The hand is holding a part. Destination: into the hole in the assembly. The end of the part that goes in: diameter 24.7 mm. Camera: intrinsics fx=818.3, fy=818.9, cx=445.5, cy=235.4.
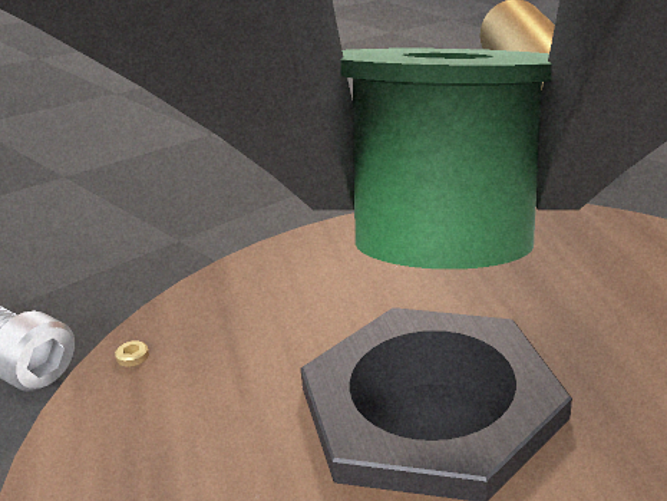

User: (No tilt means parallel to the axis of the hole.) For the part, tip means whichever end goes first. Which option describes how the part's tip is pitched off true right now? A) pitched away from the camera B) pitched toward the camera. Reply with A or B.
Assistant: B

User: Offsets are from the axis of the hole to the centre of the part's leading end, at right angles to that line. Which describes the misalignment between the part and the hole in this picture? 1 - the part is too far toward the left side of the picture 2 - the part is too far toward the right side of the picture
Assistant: 2

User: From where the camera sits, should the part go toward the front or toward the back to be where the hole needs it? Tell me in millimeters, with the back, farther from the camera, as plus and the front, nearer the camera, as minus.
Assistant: -2.7 mm
